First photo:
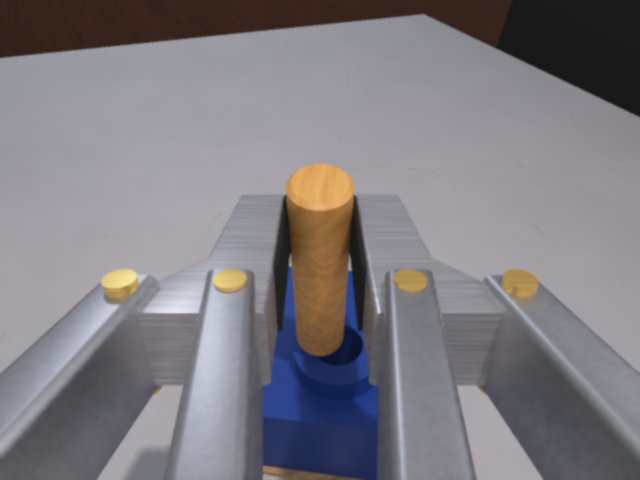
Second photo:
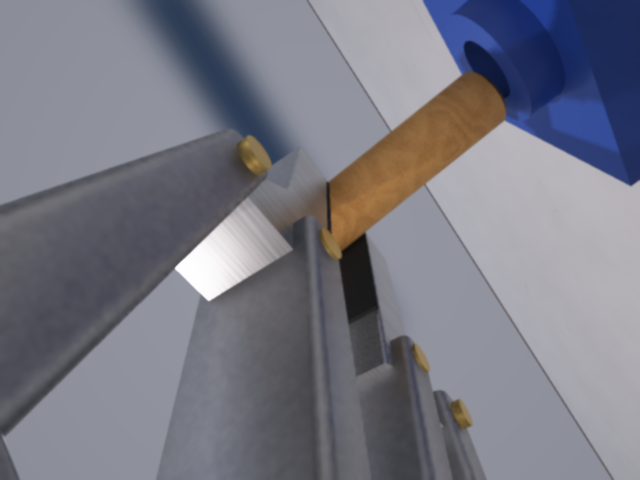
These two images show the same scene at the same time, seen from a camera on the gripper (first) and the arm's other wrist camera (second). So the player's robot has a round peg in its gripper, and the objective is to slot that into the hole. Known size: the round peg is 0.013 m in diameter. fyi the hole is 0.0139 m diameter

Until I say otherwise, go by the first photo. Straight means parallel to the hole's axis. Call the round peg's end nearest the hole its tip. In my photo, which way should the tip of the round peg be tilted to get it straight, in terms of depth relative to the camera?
Toward the camera
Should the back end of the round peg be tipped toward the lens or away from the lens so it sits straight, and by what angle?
Away from the lens, 8°
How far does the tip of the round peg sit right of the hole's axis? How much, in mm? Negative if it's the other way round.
-4.9
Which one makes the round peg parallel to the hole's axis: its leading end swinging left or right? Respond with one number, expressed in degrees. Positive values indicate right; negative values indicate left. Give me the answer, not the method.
3
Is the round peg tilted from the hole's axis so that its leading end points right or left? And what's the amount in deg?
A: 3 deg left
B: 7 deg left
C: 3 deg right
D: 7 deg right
A
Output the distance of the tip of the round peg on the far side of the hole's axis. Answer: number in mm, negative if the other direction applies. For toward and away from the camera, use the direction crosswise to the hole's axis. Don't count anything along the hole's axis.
1.8
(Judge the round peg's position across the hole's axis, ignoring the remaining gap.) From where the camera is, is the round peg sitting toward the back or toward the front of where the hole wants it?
back
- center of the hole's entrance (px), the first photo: [338, 344]
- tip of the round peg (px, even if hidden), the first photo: [319, 336]
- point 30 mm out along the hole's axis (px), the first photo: [333, 267]
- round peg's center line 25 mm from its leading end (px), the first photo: [319, 283]
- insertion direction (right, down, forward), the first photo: [0.06, 0.76, 0.65]
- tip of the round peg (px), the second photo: [486, 95]
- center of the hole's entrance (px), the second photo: [486, 70]
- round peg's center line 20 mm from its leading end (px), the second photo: [411, 155]
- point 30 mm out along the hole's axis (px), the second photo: [367, 166]
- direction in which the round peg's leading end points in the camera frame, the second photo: [0.78, -0.62, -0.01]
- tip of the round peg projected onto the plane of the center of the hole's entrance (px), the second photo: [494, 89]
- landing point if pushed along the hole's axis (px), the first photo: [320, 340]
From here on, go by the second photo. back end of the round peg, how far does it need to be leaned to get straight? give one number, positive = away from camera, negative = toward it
+8°
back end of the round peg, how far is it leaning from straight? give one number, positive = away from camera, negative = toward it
-8°
